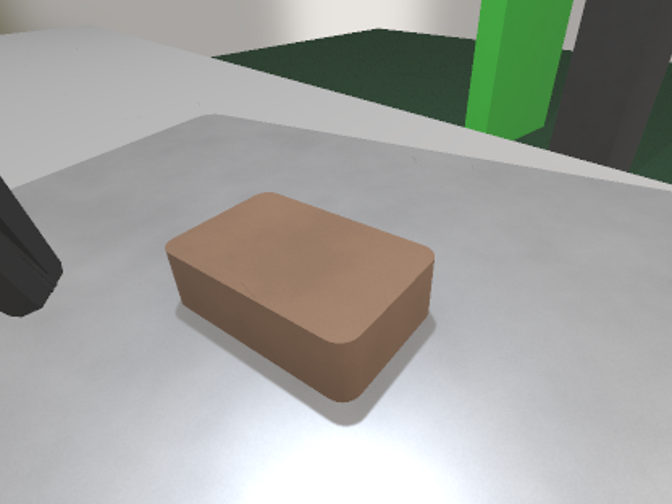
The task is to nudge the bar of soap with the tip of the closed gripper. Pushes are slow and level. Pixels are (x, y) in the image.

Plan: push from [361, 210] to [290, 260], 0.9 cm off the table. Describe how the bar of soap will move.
It slides, and turns counterclockwise by about 25° (seen from above).
